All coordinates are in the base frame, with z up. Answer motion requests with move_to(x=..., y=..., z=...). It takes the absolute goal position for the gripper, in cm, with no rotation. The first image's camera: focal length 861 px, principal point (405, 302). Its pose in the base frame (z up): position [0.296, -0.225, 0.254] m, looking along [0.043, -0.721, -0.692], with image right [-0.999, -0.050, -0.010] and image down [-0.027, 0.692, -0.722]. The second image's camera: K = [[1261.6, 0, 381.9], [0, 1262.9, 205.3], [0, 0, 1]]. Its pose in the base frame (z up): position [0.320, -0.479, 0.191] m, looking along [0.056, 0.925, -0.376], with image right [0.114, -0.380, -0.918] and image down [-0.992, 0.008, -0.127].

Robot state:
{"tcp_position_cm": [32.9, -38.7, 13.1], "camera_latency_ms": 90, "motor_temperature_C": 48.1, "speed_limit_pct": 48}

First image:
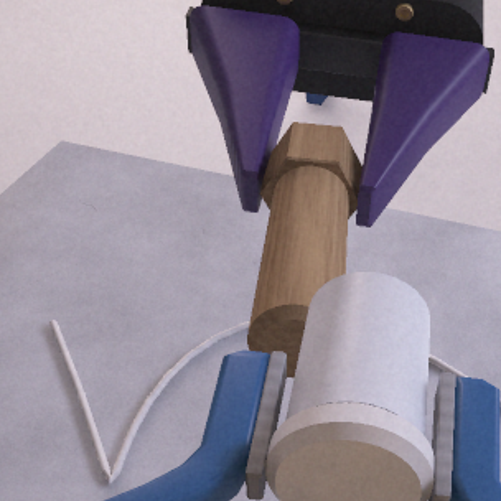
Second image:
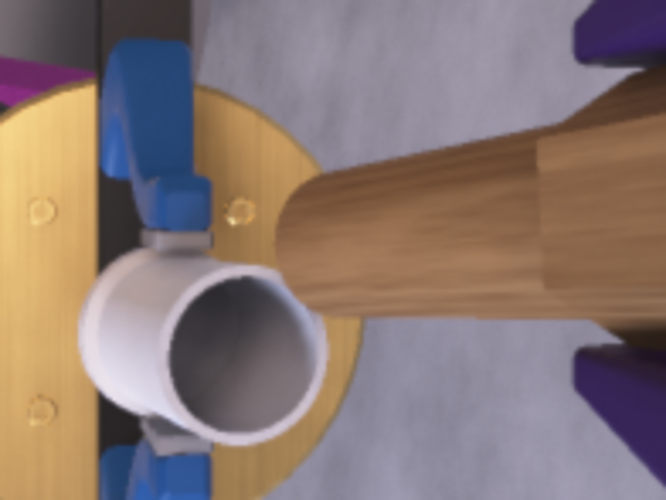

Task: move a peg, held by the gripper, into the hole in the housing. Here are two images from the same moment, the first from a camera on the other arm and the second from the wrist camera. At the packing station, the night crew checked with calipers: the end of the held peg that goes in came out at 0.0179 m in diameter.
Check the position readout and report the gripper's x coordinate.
32.9
